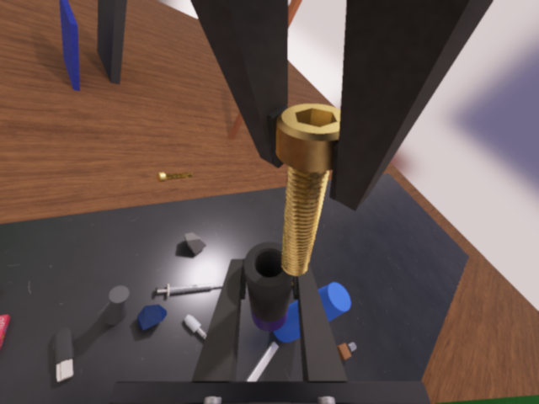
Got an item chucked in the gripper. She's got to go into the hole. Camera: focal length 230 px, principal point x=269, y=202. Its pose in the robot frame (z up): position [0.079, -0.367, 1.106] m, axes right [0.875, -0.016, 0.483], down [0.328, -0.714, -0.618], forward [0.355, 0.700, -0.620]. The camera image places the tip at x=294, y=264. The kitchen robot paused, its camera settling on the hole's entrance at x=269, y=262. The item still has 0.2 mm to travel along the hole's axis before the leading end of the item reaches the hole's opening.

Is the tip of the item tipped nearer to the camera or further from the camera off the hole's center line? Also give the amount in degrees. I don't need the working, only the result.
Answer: 0 deg
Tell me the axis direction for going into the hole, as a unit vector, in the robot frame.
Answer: [0.48, -0.02, -0.87]
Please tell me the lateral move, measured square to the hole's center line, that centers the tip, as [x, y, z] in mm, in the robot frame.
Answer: [-9.8, 1.2, -5.4]
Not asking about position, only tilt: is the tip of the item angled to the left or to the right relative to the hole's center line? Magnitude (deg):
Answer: 0 deg
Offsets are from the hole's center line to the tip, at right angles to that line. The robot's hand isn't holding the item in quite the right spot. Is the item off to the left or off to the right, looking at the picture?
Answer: It's off to the right.
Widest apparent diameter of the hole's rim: 30 px
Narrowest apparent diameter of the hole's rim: 27 px
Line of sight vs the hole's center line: 31 deg
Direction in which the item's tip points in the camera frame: [0.00, 0.72, 0.70]
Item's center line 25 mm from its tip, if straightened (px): x=299, y=228
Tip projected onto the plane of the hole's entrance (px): x=294, y=264
